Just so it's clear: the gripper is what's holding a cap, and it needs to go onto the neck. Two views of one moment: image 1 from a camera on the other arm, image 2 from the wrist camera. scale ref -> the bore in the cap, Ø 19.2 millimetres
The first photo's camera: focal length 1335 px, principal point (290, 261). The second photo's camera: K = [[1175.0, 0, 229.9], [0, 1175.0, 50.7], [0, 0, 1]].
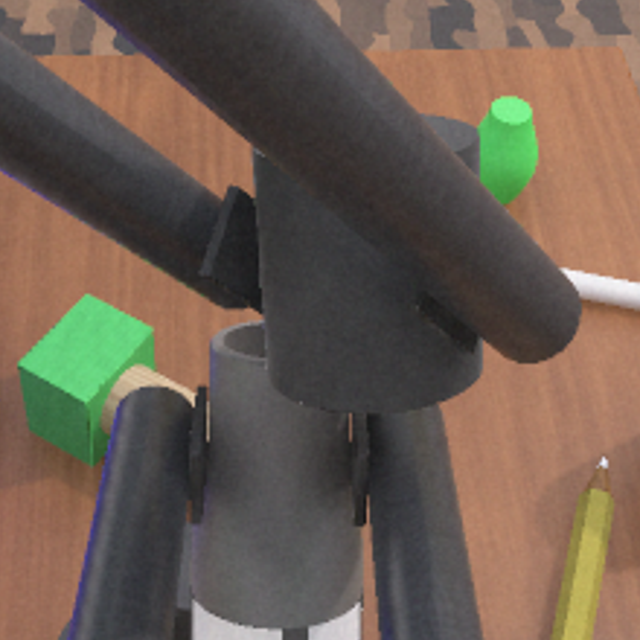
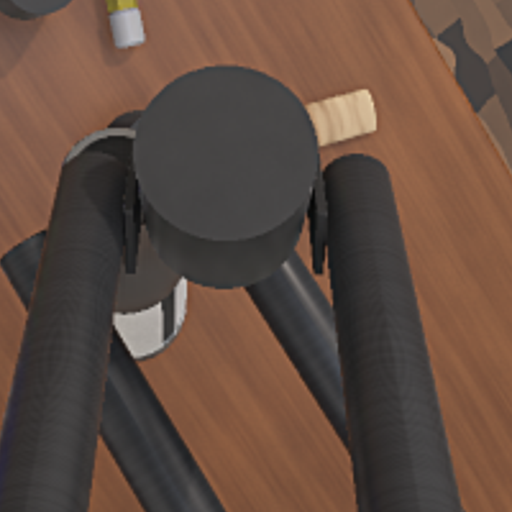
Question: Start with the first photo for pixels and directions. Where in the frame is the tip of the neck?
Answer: (280, 339)
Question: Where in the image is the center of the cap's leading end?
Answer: (374, 369)
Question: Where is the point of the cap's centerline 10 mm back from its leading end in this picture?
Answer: (370, 285)
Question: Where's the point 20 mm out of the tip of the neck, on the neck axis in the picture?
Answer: (283, 180)
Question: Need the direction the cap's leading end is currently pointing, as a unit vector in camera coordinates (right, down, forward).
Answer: [0.06, 0.95, 0.32]
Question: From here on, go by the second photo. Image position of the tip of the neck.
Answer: (116, 177)
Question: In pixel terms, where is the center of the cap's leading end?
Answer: (224, 209)
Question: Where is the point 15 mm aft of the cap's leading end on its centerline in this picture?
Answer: (225, 178)
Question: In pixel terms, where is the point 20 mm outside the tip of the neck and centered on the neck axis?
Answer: (109, 118)
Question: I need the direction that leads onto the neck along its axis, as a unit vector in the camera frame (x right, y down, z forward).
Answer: [-0.04, 0.50, 0.87]
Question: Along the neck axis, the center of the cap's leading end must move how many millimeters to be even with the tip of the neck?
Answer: 1.3 mm
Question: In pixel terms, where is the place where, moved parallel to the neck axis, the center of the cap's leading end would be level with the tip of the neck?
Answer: (224, 213)
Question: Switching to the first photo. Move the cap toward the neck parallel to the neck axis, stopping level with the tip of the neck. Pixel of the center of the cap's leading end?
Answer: (374, 380)
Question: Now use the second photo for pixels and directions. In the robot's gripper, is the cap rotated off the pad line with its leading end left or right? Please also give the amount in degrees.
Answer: 0 degrees
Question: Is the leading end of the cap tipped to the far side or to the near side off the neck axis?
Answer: Far side
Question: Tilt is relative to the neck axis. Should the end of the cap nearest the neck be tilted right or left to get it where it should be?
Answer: left
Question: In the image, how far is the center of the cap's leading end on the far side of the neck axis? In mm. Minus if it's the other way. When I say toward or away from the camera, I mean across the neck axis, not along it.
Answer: -6.3
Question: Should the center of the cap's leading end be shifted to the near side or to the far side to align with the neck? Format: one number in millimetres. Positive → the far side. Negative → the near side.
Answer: 6.3
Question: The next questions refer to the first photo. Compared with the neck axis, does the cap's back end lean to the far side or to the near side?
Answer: Near side
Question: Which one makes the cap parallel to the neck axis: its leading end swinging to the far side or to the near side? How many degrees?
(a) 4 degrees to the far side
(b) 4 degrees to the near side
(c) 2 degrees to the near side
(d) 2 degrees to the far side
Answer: b
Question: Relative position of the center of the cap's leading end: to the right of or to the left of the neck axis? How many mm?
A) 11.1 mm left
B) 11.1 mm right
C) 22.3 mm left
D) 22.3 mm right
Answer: B
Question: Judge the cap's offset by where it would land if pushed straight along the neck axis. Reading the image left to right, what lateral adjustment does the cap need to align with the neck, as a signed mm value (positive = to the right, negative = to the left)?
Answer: -11.1 mm
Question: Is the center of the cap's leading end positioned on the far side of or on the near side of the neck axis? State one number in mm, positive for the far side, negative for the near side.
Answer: -13.6
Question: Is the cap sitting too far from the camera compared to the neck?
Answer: No
